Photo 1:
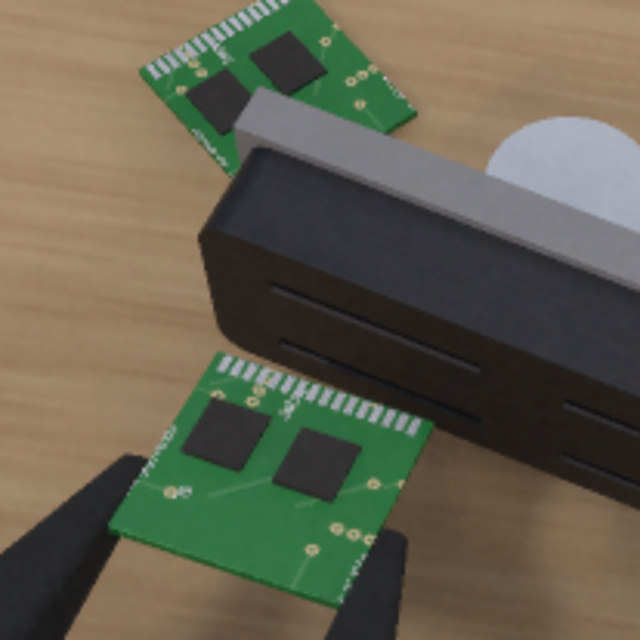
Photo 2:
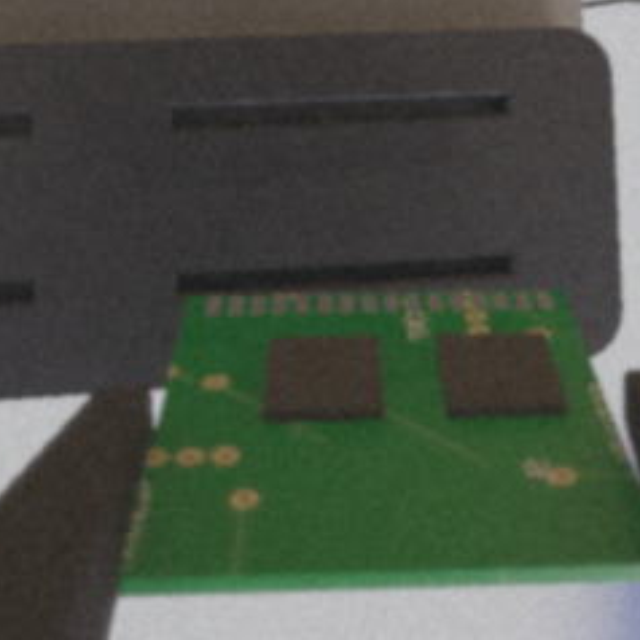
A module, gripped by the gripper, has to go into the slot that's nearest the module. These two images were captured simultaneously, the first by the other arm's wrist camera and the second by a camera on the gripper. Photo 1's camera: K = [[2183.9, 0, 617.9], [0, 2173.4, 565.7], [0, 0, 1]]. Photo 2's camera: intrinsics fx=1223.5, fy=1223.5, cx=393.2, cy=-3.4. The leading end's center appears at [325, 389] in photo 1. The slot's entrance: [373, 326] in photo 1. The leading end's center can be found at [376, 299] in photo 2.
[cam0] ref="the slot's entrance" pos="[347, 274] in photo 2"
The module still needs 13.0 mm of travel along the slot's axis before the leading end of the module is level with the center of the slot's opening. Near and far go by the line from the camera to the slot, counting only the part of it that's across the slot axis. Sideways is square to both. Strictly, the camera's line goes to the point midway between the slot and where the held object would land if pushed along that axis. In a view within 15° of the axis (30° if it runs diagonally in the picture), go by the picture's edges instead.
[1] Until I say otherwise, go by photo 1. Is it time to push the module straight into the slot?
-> Not yet. Tilt the module's rear end 16° away from the camera, pivoting on its leading end. Shift the module 0.2 cm right. Then guide it straight in.
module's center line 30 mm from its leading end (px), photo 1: [246, 528]
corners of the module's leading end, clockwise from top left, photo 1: [218, 350], [434, 421], [433, 429], [218, 357]
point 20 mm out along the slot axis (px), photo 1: [314, 431]
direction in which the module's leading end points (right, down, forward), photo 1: [0.29, -0.71, 0.65]
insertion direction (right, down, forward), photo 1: [0.39, -0.82, 0.41]
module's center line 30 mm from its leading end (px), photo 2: [392, 501]
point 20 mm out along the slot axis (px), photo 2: [368, 313]
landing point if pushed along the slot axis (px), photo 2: [362, 276]
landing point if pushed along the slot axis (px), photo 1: [364, 322]
